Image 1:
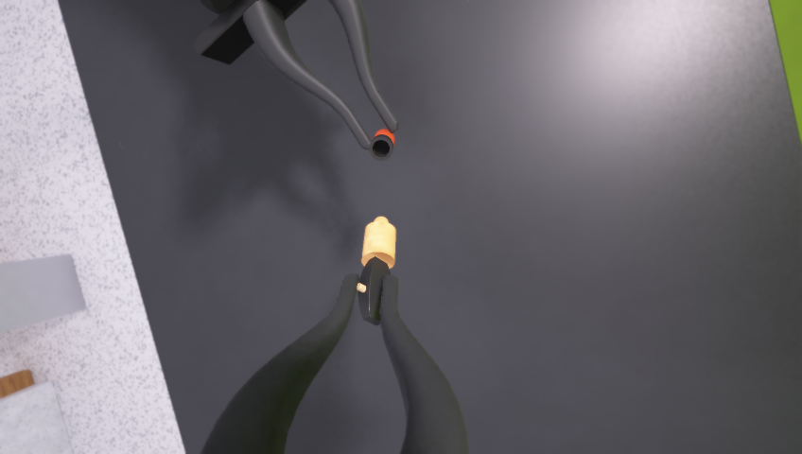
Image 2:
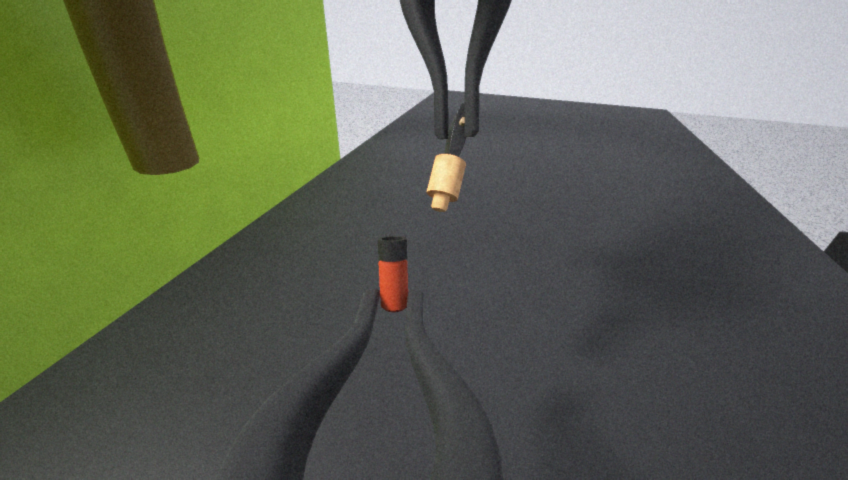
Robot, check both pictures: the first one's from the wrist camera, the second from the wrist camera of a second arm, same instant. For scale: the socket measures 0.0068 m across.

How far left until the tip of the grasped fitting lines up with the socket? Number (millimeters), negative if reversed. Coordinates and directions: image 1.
6.7
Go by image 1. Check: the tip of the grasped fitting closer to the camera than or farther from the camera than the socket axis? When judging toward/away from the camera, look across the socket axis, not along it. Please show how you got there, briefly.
Image 1: tip at (381, 221), socket at (381, 148)
Image 2: tip at (438, 209), socket at (392, 238)
Let g be the gap along the axis, d the offset away from image 1's camera, and s the offset to the right in image 1
s ≈ 6.7 mm
In image 1 it looks 27.2 mm out along the axis: 0.19 g + 0.97 d - 0.12 s = 27.2
In image 2 it looks 10.4 mm out along the axis: 0.98 g + 0.11 d + 0.15 s = 10.4
Solving: g = 6.5 mm, d = 27.6 mm
So: farther
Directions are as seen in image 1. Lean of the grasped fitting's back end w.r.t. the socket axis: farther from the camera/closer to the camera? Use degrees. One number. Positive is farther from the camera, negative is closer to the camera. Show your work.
Tip at (381, 221)
30 mm back along its center line: (376, 284)
If it were straight, that would be at (375, 255)
The difference has a component of 32.3 px farther from the camera
At about 2.52 px/mm, that's 32.3 / 2.52 = 12.8 mm
Its back end leans asin(12.8 / 30) = 25° that way, so its tip points closer to the camera
So: 25
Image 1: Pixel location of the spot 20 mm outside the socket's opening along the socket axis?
(377, 159)
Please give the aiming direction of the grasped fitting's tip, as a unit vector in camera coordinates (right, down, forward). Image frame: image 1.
[0.02, -0.76, 0.65]
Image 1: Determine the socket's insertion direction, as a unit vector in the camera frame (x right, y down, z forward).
[0.01, -0.40, 0.92]
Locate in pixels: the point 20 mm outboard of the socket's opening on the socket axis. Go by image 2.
(389, 175)
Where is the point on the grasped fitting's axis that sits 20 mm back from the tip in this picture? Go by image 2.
(450, 162)
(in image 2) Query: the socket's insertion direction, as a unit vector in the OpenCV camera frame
[0.02, 0.98, 0.19]
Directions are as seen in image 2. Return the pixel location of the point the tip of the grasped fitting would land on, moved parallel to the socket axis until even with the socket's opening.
(438, 226)
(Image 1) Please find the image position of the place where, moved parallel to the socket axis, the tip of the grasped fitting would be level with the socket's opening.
(382, 215)
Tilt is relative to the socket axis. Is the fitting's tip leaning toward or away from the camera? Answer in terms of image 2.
It's leaning toward the camera.
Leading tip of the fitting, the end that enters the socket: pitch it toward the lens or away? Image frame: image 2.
Away
